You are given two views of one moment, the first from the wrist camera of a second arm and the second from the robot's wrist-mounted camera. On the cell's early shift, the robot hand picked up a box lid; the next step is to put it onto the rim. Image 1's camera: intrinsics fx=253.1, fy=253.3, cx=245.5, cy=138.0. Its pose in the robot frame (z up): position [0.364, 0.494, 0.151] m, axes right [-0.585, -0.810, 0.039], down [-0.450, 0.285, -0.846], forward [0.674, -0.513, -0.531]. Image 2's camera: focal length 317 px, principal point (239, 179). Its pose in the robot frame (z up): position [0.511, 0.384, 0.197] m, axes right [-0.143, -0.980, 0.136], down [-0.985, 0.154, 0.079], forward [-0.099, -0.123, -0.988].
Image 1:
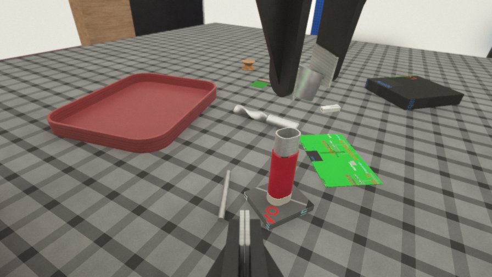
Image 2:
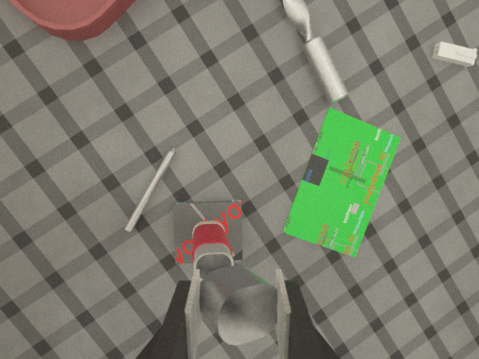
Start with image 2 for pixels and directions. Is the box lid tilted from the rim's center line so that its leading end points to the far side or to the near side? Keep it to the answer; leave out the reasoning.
near side

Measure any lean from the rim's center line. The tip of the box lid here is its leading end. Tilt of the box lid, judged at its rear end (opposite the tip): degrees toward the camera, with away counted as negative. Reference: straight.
-5°
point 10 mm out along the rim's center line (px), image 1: (290, 119)
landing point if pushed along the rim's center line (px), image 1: (290, 131)
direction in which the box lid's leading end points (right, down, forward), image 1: [-0.36, 0.85, 0.38]
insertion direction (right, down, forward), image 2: [-0.14, -0.08, 0.99]
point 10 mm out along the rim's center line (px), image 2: (215, 276)
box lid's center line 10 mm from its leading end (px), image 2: (240, 303)
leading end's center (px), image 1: (296, 94)
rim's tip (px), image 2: (214, 267)
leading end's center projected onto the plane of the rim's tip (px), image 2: (220, 264)
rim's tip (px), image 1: (288, 132)
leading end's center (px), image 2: (226, 290)

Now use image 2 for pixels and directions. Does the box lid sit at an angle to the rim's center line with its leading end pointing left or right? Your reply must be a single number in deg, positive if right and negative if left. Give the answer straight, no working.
-20

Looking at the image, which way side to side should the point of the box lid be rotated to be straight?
Right
